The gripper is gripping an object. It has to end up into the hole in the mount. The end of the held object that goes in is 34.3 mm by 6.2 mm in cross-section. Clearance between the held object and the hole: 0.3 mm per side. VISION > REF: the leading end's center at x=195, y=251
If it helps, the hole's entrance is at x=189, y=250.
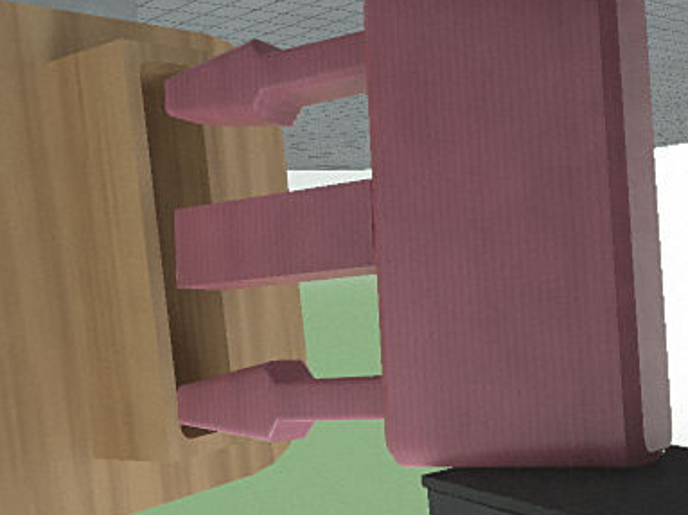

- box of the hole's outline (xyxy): [138, 59, 236, 441]
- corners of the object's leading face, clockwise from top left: x=164, y=76, x=211, y=91, x=225, y=420, x=178, y=425
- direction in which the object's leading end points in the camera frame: [-0.88, 0.07, 0.48]
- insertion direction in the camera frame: [-0.81, 0.05, 0.58]
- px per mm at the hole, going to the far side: 8.2
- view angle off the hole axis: 41°
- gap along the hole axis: 3.0 mm
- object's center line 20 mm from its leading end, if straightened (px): x=366, y=230
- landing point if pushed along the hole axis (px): x=173, y=254
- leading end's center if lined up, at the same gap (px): x=211, y=247
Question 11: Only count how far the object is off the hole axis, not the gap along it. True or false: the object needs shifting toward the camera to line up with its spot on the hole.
False
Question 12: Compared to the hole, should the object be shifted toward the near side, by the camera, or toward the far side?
Toward the far side, 2.0 mm.
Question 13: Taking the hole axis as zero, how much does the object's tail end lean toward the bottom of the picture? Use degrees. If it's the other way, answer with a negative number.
0
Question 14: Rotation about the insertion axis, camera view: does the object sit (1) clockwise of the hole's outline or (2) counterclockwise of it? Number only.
1
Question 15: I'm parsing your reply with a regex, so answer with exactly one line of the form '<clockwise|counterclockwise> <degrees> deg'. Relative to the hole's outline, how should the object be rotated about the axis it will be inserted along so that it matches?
counterclockwise 7 deg
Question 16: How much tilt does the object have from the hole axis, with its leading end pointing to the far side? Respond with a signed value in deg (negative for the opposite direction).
-7
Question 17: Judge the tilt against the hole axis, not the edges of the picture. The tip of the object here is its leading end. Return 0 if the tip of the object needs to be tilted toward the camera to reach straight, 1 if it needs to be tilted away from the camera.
1
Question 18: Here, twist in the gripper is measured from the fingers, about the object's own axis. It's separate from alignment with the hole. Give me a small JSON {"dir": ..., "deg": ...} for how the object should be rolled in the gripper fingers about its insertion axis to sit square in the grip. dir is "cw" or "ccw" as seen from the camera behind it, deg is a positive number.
{"dir": "ccw", "deg": 7}
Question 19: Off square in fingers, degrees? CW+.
+7°
